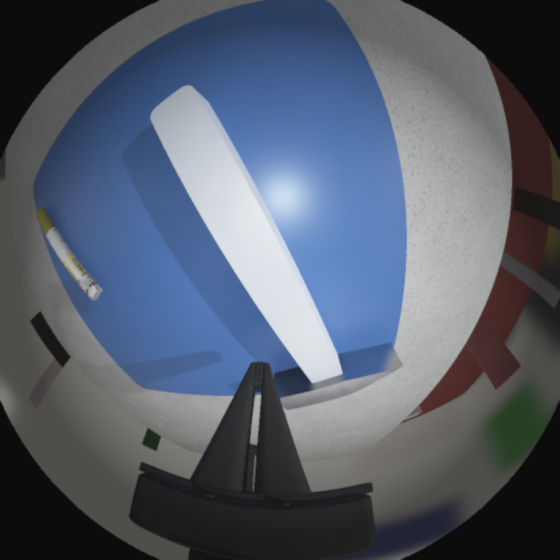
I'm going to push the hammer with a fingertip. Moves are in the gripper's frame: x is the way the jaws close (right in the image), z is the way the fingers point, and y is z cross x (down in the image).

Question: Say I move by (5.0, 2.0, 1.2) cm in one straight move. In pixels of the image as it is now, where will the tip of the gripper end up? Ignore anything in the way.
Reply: (322, 367)

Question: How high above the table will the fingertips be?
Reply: 1.3 cm

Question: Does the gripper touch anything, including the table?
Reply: Yes
